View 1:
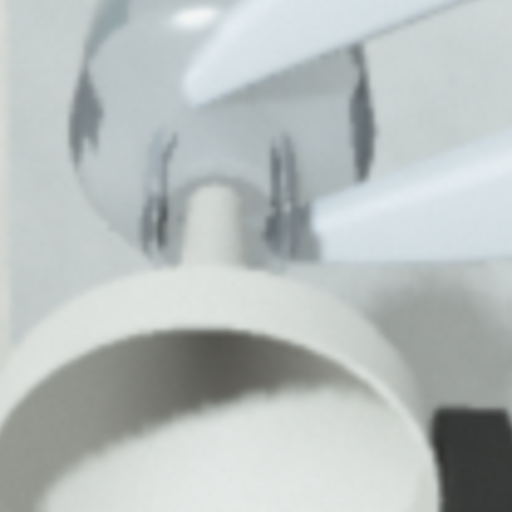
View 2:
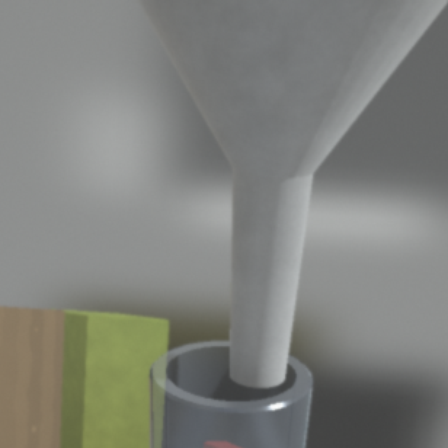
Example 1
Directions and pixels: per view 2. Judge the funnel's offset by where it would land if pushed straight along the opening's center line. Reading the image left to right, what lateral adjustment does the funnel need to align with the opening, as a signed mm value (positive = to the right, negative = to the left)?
-3.6 mm
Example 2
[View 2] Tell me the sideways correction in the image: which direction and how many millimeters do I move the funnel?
Left, 3.6 mm
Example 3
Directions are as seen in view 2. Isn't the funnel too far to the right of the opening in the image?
Yes
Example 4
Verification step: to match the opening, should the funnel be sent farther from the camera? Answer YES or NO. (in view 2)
YES
